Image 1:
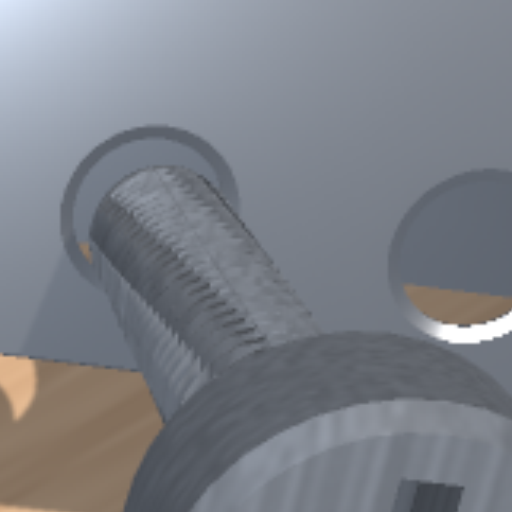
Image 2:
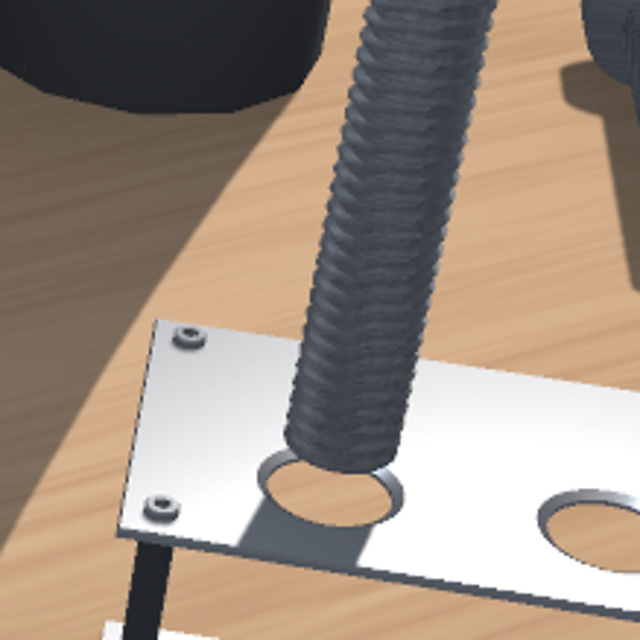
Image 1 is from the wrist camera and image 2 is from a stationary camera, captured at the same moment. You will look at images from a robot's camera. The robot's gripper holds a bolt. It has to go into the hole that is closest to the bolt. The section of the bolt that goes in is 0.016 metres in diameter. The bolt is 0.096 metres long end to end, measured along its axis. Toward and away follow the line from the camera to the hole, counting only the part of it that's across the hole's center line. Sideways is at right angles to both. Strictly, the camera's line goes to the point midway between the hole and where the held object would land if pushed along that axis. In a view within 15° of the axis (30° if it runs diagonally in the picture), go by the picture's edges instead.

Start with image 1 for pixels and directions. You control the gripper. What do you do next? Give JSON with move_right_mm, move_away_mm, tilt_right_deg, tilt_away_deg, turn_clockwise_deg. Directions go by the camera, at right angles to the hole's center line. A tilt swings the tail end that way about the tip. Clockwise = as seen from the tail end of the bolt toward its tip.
{"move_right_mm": 0.1, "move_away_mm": -0.2, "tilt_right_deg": 0, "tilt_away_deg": 0, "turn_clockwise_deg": 0}
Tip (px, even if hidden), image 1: (159, 233)
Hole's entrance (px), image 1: (149, 215)
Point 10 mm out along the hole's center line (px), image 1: (163, 238)
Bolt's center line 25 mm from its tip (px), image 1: (198, 300)
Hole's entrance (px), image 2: (330, 486)
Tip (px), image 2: (340, 444)
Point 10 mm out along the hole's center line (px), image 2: (343, 425)
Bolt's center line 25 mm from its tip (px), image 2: (372, 286)
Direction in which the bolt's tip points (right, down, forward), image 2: [-0.05, 0.82, 0.58]
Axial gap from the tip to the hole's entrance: 7.0 mm
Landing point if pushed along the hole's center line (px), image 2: (331, 487)
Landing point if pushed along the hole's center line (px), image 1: (149, 217)
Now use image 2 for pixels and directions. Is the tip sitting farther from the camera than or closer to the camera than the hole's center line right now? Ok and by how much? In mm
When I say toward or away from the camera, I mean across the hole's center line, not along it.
0.2 mm closer
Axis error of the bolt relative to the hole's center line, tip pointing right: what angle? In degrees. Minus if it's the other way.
0
